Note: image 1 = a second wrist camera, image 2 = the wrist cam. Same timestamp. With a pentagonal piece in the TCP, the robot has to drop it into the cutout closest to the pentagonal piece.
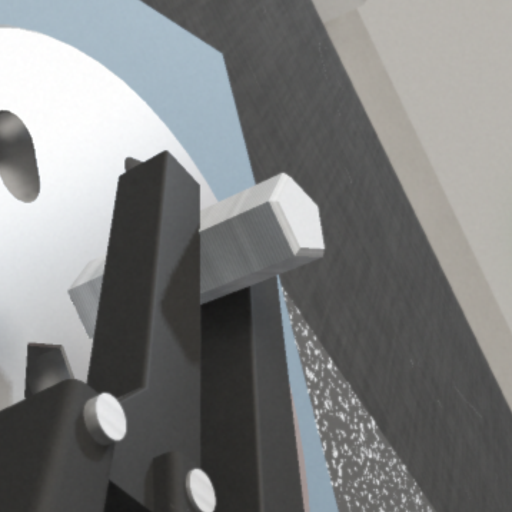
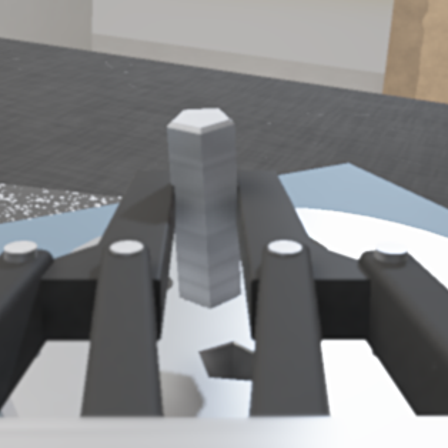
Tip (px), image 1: (94, 304)
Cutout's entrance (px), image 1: (51, 382)
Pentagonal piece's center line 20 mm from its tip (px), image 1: (190, 263)
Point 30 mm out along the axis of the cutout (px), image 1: (209, 329)
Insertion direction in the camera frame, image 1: [-0.85, 0.36, 0.39]
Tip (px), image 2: (210, 294)
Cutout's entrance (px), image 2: (232, 361)
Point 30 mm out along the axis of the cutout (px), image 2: (242, 228)
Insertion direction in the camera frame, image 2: [-0.06, 0.96, 0.27]
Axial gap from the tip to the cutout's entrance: 11 mm
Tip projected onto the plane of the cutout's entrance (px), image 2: (207, 338)
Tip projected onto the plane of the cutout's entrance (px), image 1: (42, 323)

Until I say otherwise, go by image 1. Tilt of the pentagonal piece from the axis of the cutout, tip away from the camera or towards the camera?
Away

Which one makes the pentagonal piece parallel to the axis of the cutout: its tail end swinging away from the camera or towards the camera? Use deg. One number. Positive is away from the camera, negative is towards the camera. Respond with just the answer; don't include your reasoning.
7

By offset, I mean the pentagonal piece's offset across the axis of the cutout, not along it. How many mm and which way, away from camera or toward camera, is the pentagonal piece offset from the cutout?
2 mm away from the camera.

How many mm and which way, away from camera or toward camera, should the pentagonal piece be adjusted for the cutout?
2 mm toward the camera.

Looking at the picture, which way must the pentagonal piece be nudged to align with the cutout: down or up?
Down

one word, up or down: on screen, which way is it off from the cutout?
up

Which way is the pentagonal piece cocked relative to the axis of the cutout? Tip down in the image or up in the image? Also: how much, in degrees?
2° down

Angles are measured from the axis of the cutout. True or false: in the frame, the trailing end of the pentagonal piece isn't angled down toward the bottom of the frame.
True

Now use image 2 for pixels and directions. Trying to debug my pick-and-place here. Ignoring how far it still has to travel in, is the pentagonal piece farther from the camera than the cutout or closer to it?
Farther

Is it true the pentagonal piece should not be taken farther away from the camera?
Yes
